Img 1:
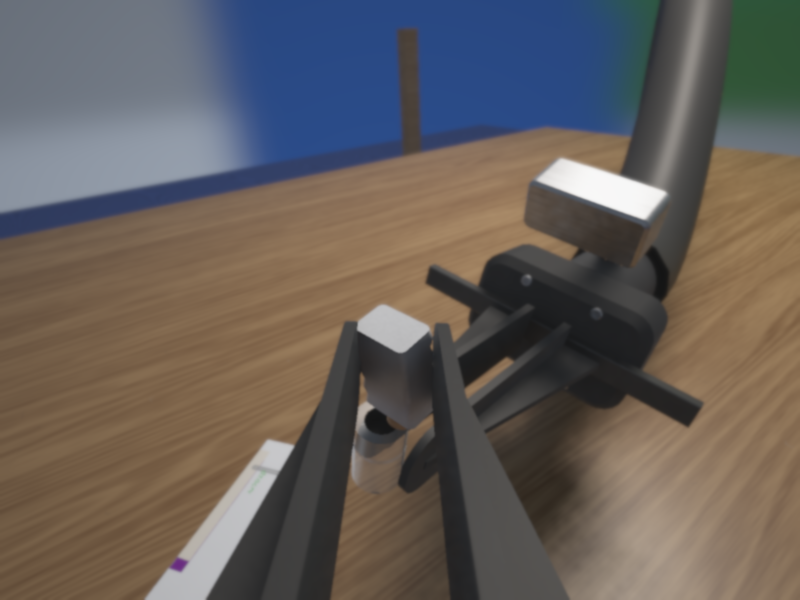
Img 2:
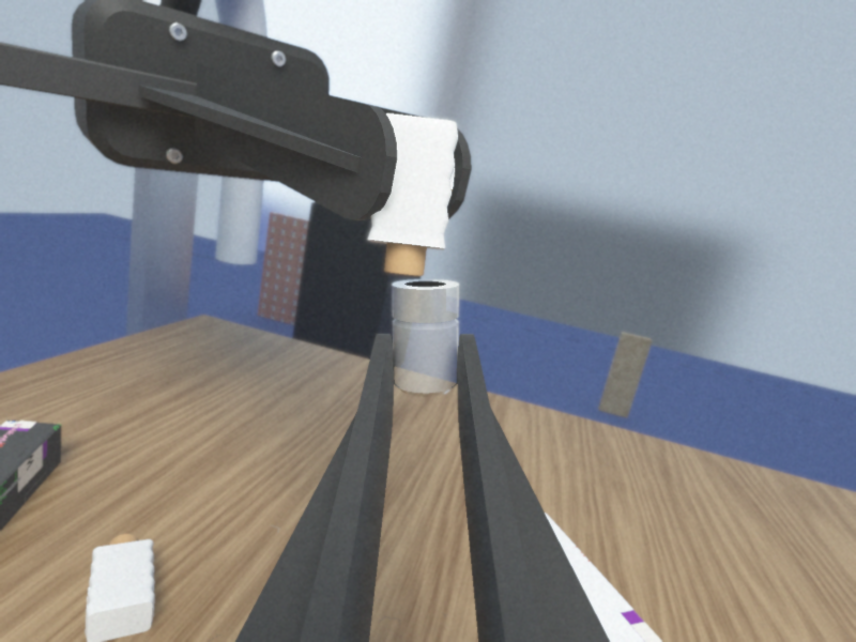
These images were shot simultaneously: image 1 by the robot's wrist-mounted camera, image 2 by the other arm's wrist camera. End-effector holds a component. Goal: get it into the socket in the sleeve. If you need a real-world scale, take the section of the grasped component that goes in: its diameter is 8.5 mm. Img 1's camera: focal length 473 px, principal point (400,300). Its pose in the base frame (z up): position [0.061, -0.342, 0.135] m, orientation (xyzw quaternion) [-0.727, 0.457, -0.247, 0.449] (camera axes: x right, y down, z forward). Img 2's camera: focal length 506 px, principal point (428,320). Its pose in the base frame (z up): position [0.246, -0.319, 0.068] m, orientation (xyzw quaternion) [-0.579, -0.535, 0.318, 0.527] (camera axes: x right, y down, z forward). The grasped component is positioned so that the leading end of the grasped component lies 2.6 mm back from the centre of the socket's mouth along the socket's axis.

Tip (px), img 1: (403,416)
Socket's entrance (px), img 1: (381,420)
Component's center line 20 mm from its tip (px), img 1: (396,362)
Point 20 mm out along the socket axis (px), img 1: (386,365)
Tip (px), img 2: (403,274)
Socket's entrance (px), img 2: (425,283)
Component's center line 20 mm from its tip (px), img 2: (414,178)
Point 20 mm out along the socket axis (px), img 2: (425,190)
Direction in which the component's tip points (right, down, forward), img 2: [-0.11, 0.99, 0.09]
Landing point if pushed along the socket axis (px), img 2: (404,286)
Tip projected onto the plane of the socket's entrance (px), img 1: (402,423)

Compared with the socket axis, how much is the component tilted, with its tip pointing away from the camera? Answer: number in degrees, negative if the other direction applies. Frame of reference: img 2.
-7

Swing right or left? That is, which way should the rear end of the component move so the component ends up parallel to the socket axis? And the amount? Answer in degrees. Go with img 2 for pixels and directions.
7° left

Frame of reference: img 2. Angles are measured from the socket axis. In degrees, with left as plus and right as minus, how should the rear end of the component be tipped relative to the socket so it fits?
+7°

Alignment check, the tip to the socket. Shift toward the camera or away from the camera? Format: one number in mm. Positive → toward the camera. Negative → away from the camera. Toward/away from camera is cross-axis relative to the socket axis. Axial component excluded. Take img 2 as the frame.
-3

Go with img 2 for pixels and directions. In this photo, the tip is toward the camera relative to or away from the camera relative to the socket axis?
Toward
